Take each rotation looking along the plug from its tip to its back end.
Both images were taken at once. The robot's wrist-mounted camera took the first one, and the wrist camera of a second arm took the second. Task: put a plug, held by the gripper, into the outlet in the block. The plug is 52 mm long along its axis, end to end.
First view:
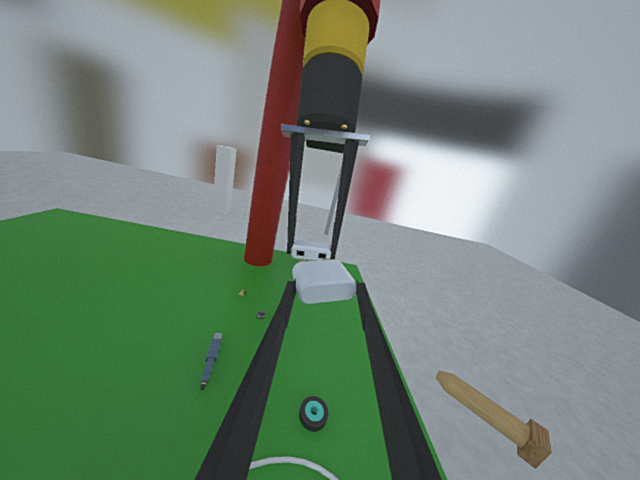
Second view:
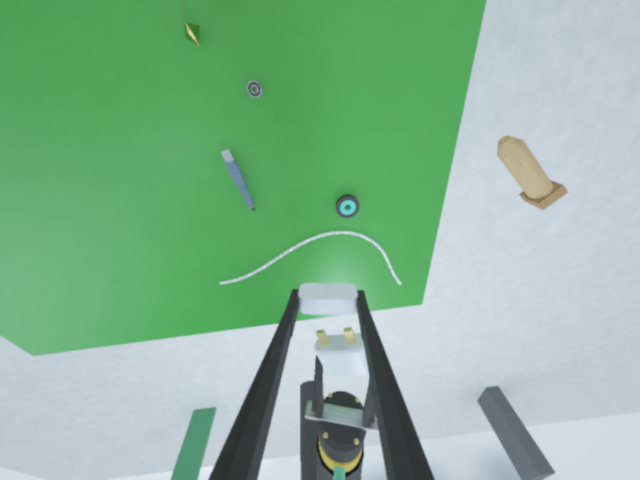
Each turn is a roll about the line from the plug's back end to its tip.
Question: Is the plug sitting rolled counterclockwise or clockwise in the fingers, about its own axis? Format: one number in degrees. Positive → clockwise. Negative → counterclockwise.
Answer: -3
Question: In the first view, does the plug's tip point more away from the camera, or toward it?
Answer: Away
